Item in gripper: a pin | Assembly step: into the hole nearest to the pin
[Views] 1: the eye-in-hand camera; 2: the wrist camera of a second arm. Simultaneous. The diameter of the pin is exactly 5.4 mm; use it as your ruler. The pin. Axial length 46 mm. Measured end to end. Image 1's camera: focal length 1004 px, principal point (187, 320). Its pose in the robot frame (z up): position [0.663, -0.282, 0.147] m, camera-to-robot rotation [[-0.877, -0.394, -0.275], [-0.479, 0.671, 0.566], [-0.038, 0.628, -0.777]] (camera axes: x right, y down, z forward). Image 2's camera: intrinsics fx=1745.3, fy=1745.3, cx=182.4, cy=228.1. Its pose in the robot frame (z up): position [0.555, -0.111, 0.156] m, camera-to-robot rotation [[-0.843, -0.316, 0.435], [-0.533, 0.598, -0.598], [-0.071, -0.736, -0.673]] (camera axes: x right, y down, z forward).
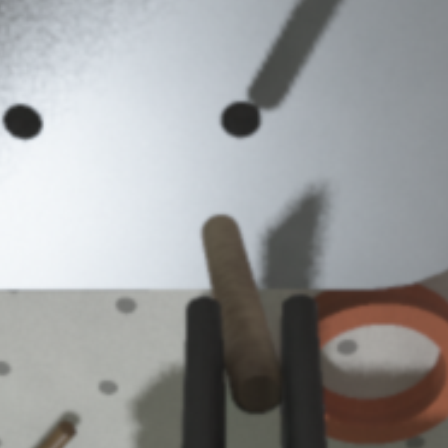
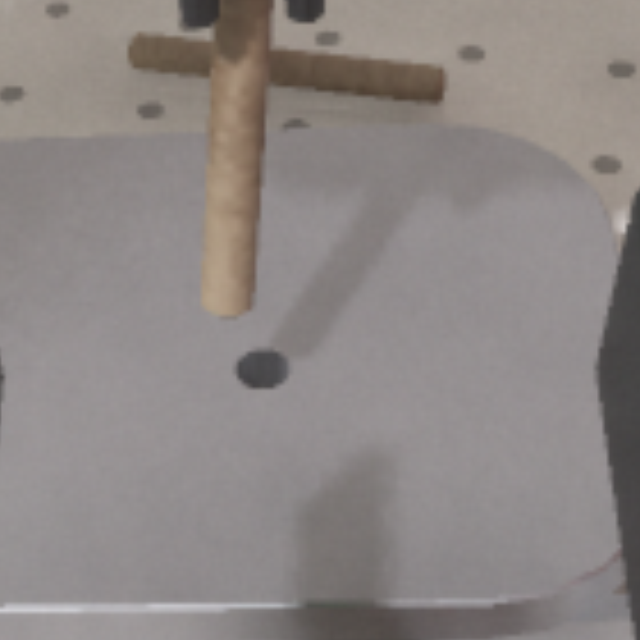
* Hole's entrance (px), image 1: (240, 119)
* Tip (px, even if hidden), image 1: (220, 231)
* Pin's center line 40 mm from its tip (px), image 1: (252, 364)
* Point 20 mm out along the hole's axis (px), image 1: (241, 192)
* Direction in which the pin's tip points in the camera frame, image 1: [-0.05, -0.42, 0.91]
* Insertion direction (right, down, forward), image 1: [0.04, -0.63, 0.78]
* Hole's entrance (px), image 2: (262, 369)
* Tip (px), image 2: (227, 307)
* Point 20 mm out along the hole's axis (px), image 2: (254, 236)
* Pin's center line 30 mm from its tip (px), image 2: (242, 30)
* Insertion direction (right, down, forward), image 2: [0.07, 0.74, 0.67]
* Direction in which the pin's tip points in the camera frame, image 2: [-0.04, 0.88, 0.48]
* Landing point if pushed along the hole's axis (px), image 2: (235, 422)
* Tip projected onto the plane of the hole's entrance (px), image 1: (221, 166)

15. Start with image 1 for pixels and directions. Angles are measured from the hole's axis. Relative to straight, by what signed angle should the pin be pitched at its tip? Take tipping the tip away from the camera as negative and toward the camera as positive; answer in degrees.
+14°

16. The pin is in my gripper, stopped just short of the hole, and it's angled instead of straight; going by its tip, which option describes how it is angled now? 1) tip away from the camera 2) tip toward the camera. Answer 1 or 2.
1

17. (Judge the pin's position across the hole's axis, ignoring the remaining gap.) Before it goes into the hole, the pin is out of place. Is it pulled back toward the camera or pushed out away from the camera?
Pushed out

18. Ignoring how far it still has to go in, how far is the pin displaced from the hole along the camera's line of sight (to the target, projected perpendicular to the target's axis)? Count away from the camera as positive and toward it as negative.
+7.8 mm

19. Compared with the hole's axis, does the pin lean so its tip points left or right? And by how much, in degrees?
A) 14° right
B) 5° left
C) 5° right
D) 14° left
B

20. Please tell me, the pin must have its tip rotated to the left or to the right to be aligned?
To the right.

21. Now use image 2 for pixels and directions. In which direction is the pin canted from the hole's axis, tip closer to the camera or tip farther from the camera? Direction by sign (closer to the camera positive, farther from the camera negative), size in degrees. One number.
14

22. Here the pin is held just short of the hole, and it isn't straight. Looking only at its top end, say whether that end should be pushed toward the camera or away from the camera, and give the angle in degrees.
Toward the camera, 14°
